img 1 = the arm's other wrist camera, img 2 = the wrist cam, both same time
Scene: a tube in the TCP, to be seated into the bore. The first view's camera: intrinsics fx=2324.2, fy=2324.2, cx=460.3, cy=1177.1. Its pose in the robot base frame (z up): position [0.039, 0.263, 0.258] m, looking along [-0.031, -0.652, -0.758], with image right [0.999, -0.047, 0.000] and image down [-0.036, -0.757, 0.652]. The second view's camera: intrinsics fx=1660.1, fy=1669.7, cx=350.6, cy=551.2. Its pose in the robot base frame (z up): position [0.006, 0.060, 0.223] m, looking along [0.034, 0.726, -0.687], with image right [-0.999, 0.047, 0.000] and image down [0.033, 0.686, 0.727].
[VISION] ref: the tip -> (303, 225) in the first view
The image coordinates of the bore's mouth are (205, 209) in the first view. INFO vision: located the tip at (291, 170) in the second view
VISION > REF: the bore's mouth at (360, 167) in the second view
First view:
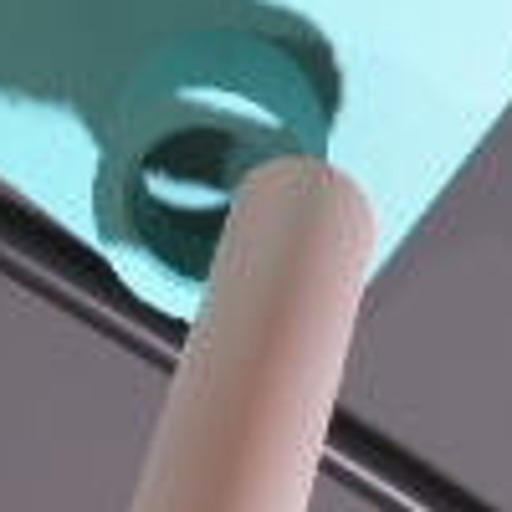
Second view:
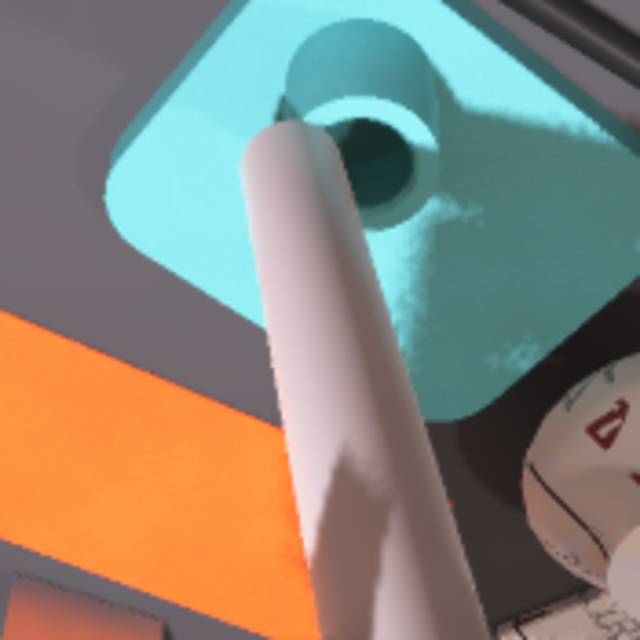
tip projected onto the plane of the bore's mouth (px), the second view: (291, 162)
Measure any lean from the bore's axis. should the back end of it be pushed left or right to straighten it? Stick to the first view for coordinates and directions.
right
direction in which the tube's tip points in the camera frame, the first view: [0.12, -0.79, 0.60]
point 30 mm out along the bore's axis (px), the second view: (361, 305)
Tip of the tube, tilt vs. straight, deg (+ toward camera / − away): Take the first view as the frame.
13.5°
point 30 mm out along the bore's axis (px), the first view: (177, 326)
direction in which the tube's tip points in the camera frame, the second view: [-0.12, -0.56, 0.82]
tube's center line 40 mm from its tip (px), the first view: (228, 481)
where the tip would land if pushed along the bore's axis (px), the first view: (304, 218)
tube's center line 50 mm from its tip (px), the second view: (332, 339)
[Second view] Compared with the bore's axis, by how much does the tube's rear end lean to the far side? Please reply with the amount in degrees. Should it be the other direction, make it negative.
-12.3
